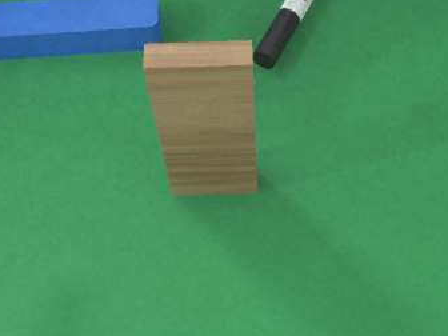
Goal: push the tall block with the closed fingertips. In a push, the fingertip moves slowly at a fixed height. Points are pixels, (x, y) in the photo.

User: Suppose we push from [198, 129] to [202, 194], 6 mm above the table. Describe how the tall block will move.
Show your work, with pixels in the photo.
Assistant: In the photo, it goes mostly down.
The center of mass is at [207, 126]. Projected to the push's height, it's at [214, 178].
The push's line passes left of the center of mass.
Pushing down, left of the center of mass, turns it counterclockwise.
Answer: It slides, and turns counterclockwise by about 55° (seen from above).
